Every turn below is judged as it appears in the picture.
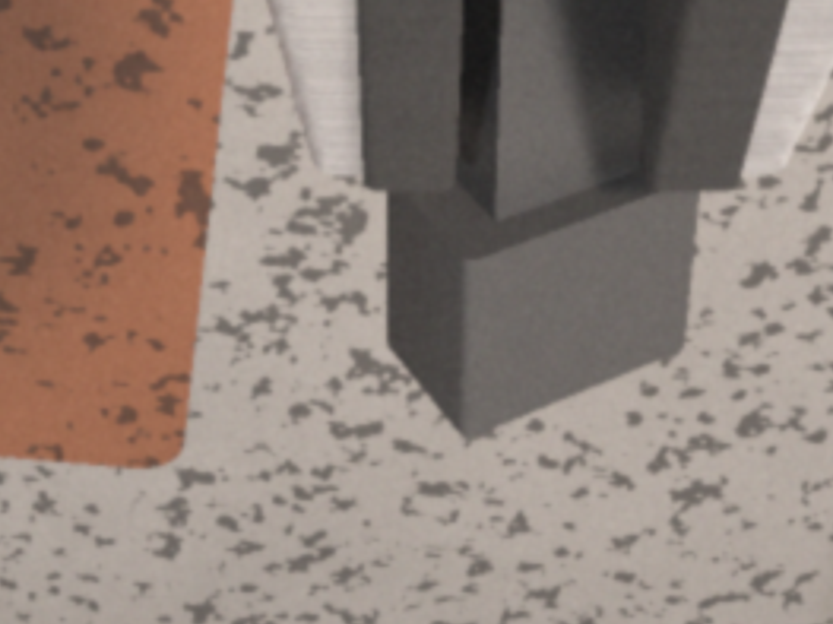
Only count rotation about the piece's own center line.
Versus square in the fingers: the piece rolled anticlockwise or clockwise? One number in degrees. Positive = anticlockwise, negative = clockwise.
+30
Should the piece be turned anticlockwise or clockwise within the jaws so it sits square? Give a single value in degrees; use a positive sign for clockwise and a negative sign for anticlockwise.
+30
